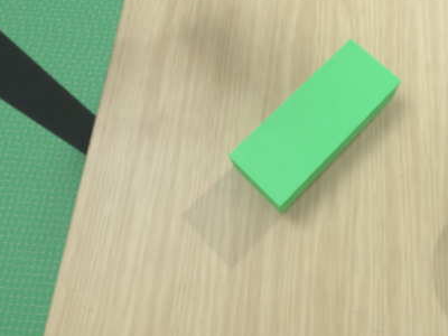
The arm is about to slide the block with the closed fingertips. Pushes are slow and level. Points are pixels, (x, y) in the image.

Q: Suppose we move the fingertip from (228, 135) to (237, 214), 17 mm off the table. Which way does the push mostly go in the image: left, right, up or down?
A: down

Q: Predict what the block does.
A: It slides, and turns counterclockwise by about 10° (seen from above).
